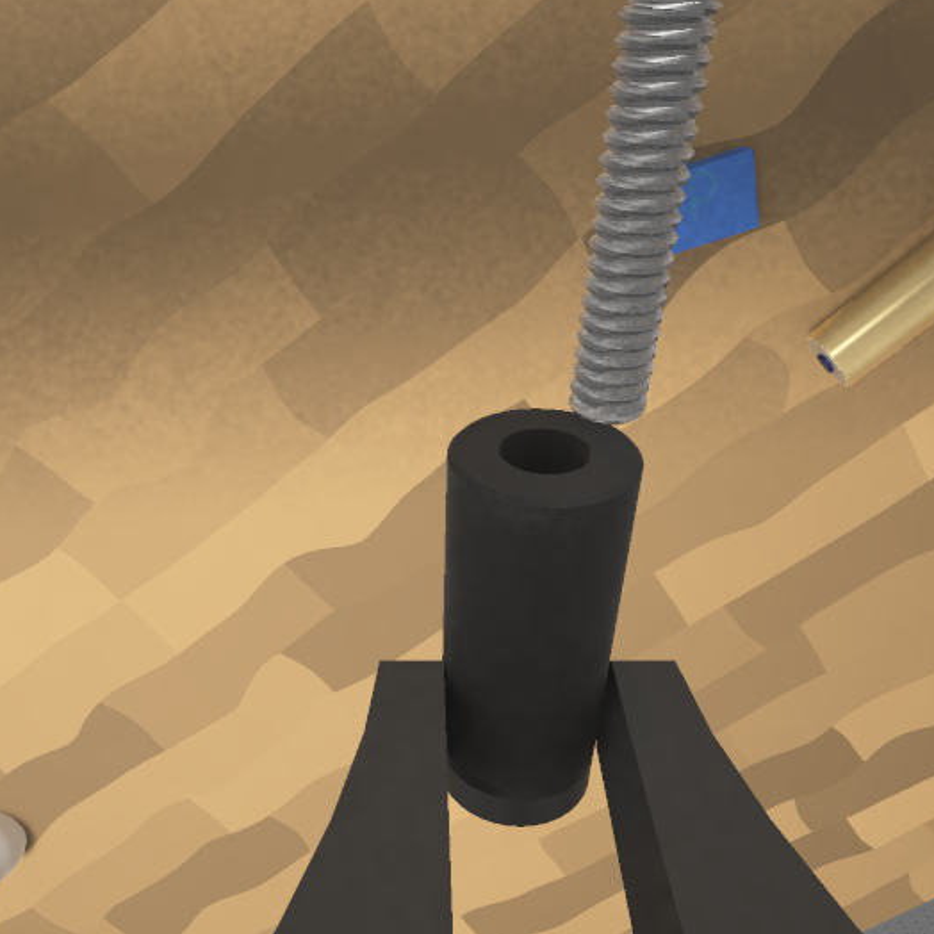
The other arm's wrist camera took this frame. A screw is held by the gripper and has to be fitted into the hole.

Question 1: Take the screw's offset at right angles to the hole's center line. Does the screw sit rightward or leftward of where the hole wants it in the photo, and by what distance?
Rightward, 4.1 mm
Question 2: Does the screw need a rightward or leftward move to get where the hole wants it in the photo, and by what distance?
Leftward, 4.1 mm
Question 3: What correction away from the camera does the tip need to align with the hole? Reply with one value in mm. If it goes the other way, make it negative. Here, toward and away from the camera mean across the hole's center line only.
-7.1
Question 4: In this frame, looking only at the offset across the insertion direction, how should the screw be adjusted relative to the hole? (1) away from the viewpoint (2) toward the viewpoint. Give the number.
2
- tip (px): (606,408)
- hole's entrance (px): (545,450)
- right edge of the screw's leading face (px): (644,411)
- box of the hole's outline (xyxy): [498, 428, 591, 474]
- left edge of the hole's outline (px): (499,446)
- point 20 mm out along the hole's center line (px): (575,142)
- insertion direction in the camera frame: [0.00, 0.77, 0.64]
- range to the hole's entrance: 6.8 cm
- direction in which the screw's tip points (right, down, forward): [-0.01, 0.76, 0.65]
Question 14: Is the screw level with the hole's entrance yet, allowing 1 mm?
yes
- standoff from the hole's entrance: 0.2 mm
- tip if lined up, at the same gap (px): (545,447)
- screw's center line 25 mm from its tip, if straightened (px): (660,20)
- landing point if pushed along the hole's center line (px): (605,410)
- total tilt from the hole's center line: 1 deg
